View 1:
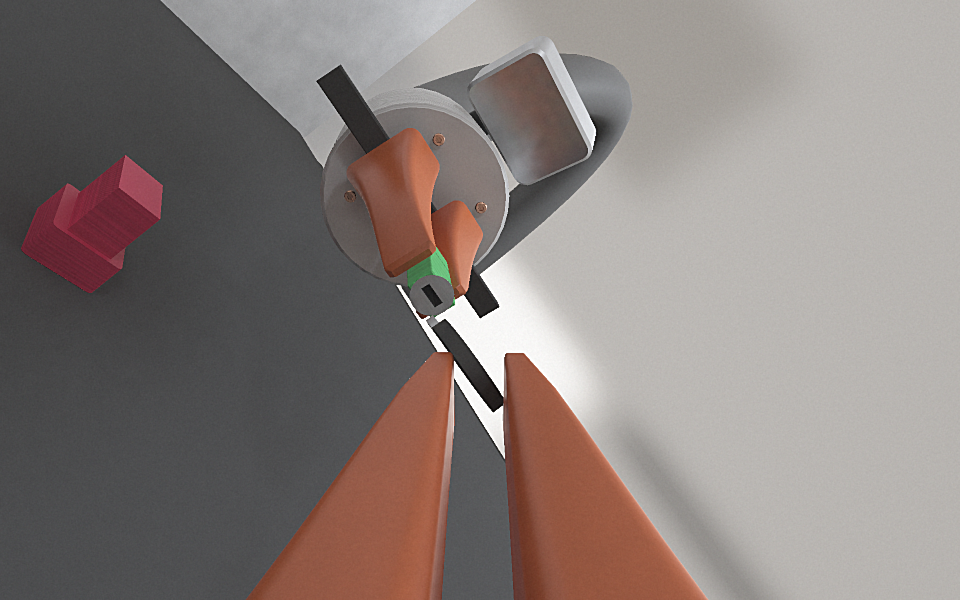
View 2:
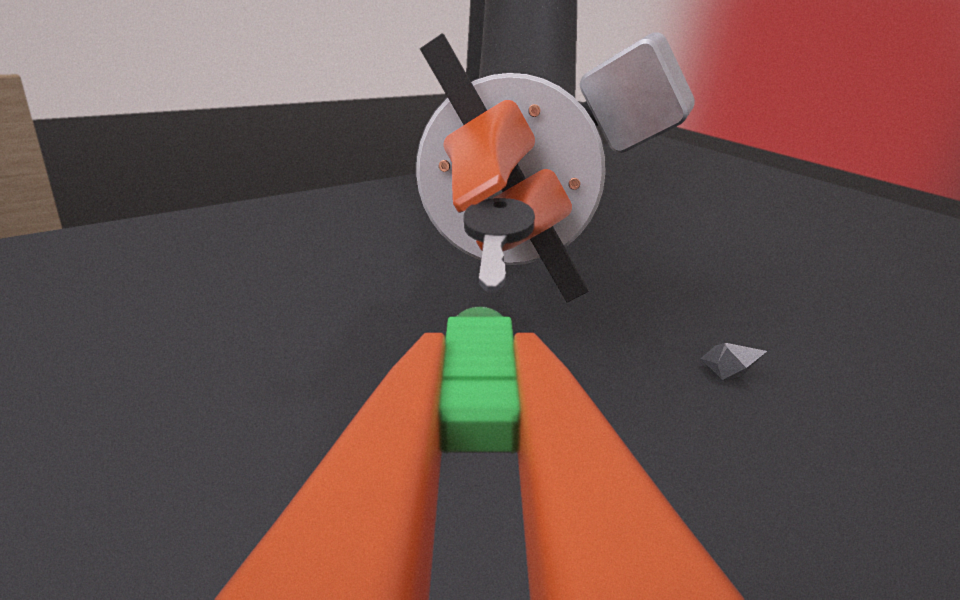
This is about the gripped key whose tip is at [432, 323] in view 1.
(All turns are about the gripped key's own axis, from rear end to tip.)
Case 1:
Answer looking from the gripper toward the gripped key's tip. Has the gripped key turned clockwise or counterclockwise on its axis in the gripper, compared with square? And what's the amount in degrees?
33° counterclockwise
